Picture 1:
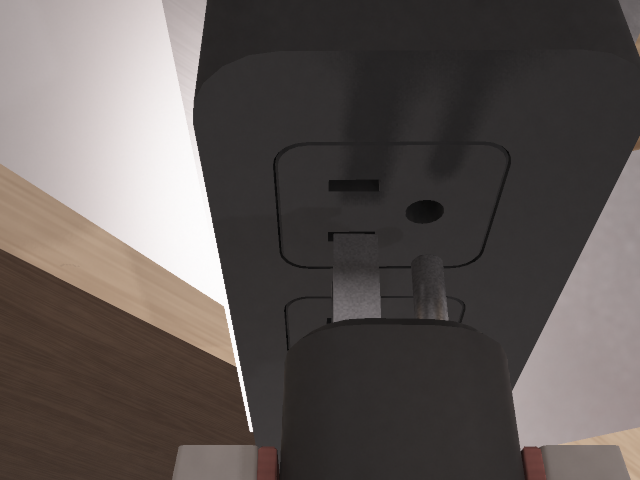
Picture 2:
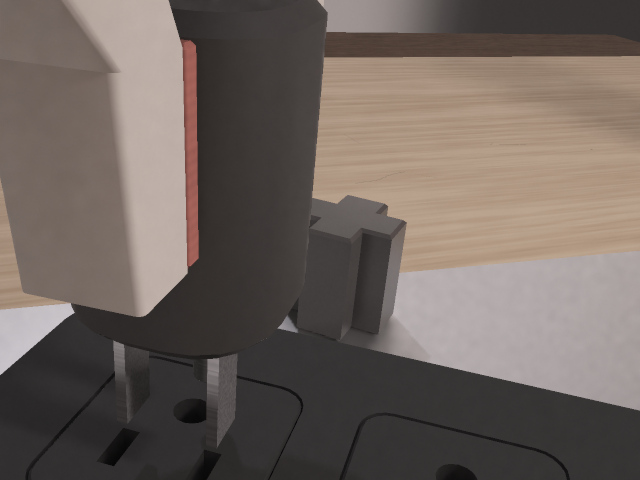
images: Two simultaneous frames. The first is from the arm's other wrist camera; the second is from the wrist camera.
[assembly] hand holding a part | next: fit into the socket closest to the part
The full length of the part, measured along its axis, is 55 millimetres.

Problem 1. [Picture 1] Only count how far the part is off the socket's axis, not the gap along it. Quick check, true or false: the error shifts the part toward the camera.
False

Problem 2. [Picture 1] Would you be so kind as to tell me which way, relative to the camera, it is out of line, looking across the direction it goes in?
Away from the camera

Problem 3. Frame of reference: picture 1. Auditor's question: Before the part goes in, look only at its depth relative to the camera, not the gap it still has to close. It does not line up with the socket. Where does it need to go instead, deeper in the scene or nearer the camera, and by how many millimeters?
Nearer the camera, 3 mm
